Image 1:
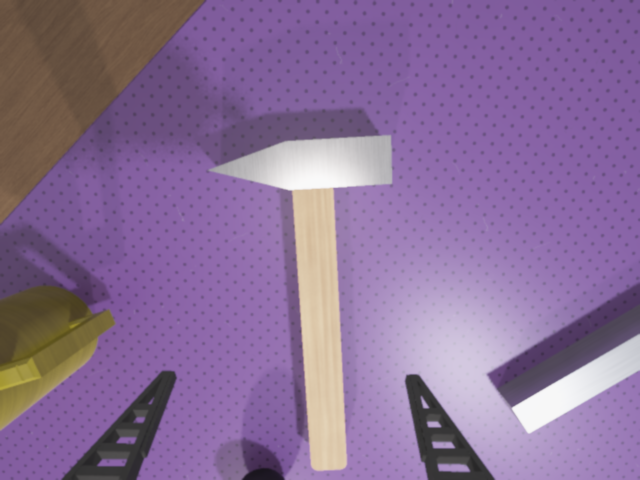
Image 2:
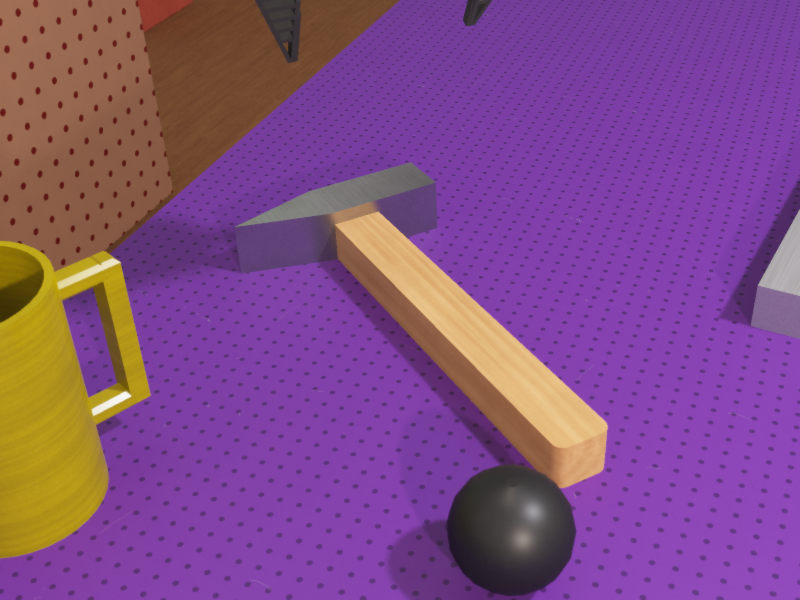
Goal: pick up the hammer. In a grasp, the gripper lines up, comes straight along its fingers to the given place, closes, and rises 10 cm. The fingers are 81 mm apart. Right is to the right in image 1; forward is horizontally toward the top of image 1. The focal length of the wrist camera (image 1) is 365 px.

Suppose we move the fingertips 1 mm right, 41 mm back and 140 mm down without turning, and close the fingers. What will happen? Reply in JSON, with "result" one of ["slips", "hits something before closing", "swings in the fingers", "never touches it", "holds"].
{"result": "swings in the fingers"}

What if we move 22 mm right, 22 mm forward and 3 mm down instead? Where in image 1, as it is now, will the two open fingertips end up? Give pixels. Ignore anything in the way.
(238, 312) and (468, 316)

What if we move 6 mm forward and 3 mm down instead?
(177, 354) and (404, 357)

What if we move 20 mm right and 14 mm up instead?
(223, 398) and (480, 402)

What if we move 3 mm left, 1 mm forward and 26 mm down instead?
(193, 339) and (385, 342)

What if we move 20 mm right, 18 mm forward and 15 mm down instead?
(239, 310) and (449, 313)

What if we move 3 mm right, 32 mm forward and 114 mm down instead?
(246, 235) and (372, 236)

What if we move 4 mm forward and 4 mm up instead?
(170, 370) and (408, 373)
